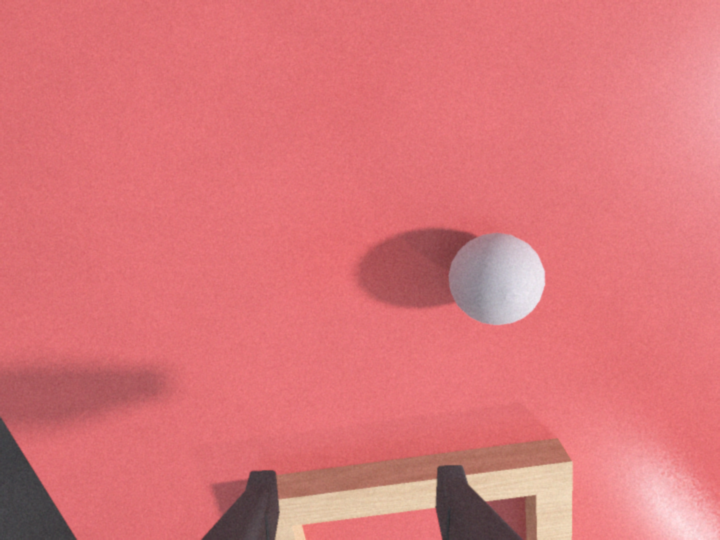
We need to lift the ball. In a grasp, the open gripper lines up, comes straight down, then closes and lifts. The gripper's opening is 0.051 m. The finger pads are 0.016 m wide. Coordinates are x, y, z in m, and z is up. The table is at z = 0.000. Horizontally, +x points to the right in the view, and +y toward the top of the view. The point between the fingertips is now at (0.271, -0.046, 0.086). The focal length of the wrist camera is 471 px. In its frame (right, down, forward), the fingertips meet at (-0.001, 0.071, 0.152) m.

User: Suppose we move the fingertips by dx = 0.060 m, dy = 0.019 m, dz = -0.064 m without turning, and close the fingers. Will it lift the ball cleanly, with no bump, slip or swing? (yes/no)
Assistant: no

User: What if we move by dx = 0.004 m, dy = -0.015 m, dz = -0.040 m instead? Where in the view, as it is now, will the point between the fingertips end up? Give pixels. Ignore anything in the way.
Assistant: (366, 442)

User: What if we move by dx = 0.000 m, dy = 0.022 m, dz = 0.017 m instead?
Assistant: (358, 475)

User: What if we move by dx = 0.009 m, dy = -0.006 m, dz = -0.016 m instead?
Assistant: (382, 467)
